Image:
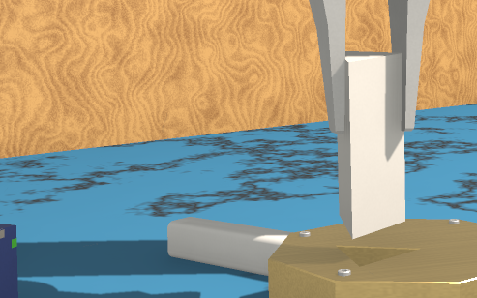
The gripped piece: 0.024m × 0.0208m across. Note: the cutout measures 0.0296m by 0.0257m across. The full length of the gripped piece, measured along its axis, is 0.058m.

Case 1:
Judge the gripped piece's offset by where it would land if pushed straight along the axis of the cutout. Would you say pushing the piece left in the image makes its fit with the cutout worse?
Yes
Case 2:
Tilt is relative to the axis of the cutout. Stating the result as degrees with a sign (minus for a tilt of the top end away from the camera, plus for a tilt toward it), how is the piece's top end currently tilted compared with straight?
+8.1°
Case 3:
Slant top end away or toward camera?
away
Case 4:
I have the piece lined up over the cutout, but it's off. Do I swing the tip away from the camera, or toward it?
Toward the camera.
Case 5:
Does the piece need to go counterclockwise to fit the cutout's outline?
Yes
